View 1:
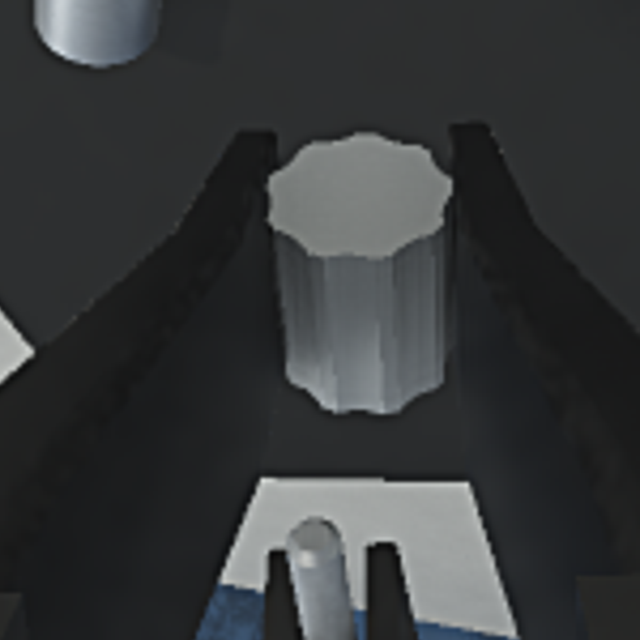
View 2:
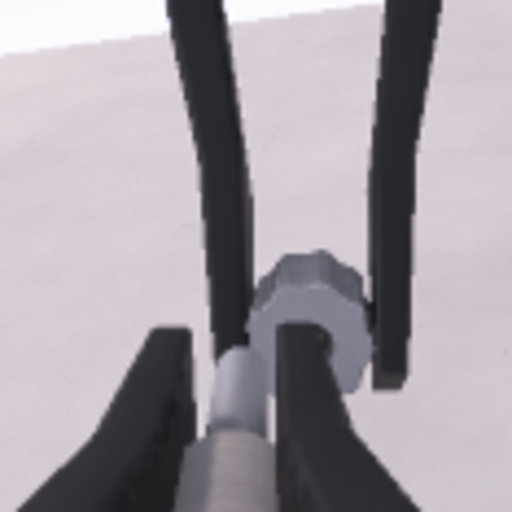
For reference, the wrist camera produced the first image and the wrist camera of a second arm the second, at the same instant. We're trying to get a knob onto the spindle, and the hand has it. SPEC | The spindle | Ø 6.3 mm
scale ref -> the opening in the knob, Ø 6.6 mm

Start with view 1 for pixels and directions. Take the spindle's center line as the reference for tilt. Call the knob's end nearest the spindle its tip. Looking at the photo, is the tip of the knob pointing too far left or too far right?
It's pointing too far left.

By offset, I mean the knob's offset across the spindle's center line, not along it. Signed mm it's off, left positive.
-8.8 mm

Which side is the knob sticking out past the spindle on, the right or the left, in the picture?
right

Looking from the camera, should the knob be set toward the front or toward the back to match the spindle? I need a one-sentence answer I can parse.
It should be set toward the front.
